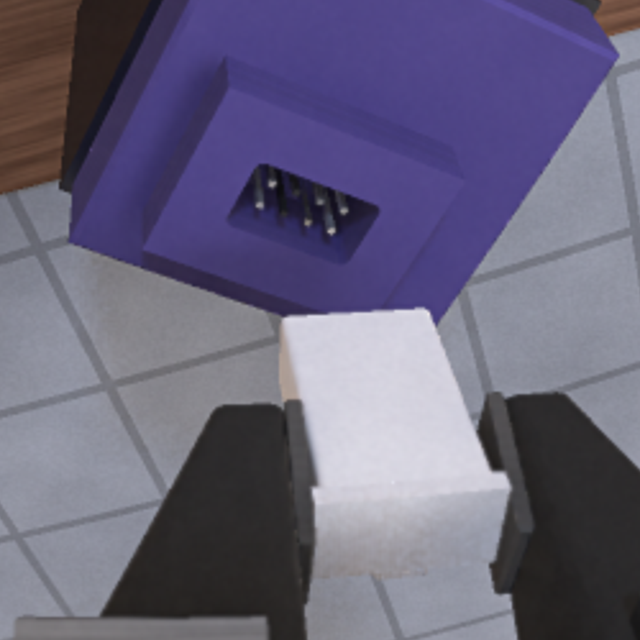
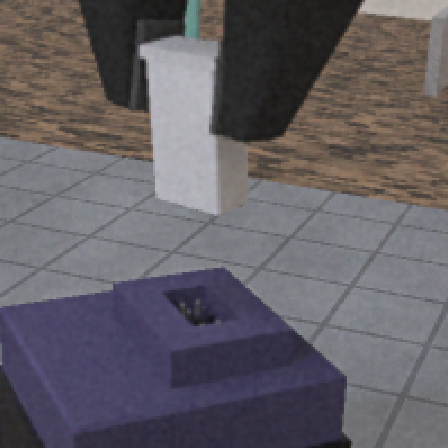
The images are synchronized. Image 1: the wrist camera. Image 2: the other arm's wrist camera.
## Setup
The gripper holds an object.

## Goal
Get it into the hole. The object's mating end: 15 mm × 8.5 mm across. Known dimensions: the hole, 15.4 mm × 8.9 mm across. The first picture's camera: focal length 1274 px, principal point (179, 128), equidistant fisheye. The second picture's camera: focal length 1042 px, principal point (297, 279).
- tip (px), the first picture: (353, 345)
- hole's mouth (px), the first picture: (303, 215)
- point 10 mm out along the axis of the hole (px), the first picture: (313, 270)
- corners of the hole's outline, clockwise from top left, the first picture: (259, 160), (383, 207), (345, 267), (223, 223)
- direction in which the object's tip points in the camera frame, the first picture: [-0.06, -0.45, 0.89]
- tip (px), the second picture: (202, 200)
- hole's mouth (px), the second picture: (199, 305)
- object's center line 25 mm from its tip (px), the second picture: (195, 58)
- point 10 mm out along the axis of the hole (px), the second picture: (201, 253)
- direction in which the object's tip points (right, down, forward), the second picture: [0.01, 0.91, 0.42]
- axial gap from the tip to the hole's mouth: 17.9 mm
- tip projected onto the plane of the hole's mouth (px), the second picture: (199, 293)
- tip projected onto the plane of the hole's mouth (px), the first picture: (331, 241)
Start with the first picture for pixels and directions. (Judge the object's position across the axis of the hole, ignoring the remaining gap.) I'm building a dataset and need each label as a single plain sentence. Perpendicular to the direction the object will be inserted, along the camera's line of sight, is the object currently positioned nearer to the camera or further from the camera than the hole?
It is positioned further from the camera.
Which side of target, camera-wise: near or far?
Far.
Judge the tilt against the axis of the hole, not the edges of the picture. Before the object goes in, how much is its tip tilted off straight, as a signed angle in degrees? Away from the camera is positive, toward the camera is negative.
+3°
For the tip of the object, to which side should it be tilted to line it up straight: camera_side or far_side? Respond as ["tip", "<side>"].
["tip", "camera_side"]
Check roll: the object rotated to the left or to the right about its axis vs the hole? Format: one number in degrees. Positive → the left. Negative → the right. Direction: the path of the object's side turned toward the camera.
25
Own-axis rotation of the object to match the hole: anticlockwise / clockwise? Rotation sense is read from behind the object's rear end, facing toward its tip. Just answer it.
clockwise
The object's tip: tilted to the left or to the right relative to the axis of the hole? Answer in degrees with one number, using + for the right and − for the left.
-3
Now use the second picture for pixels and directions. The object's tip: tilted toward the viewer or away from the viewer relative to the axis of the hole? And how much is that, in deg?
away, 1°
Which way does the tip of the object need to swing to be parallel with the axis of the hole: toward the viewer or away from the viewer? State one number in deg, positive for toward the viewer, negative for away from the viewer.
1
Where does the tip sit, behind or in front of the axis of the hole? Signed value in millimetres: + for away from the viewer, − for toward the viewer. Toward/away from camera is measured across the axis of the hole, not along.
4.9
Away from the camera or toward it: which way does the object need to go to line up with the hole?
toward
